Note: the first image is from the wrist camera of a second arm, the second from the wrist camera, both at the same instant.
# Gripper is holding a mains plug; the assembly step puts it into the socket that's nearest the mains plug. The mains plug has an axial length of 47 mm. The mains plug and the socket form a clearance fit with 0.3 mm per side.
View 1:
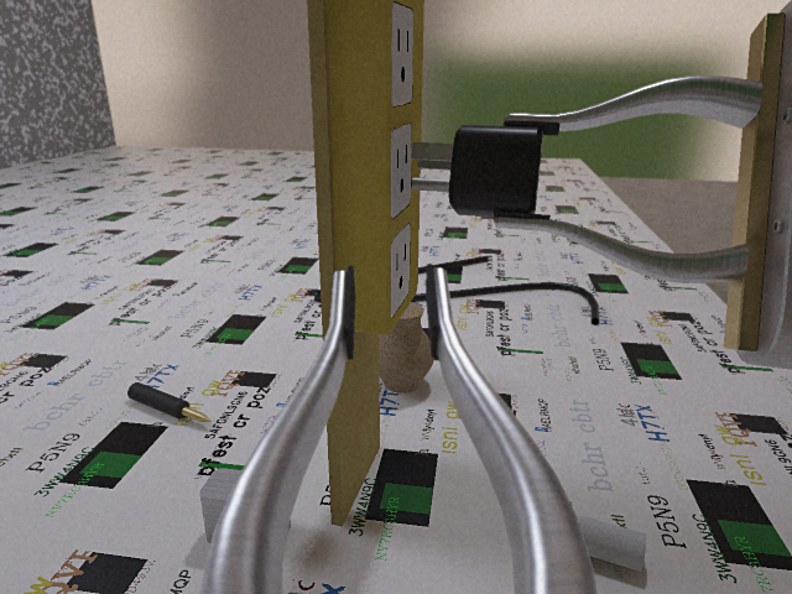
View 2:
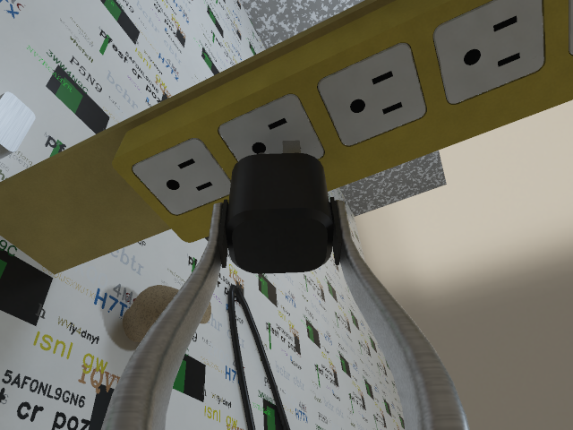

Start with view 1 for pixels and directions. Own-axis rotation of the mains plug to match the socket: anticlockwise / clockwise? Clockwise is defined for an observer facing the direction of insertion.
anticlockwise
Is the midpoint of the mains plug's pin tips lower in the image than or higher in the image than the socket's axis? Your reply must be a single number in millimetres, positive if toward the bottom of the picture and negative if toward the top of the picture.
-1
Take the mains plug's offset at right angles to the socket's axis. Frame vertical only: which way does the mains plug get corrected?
Toward the bottom
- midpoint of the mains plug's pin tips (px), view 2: (277, 156)
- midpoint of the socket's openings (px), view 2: (272, 142)
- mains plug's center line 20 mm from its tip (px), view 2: (278, 189)
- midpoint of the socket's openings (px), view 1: (402, 170)
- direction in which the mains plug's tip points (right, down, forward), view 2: [-0.03, -0.68, 0.73]
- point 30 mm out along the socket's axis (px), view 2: (273, 192)
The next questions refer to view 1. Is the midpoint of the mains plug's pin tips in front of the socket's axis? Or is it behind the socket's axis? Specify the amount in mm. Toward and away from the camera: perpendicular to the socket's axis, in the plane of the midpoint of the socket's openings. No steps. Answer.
4 mm behind
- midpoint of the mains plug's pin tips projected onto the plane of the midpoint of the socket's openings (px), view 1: (404, 168)
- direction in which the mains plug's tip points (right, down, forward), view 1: [-0.97, -0.10, 0.24]
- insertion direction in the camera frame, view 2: [-0.03, -0.68, 0.73]
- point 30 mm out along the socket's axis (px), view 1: (480, 174)
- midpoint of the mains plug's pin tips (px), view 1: (413, 168)
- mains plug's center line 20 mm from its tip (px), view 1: (465, 171)
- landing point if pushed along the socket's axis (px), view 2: (277, 151)
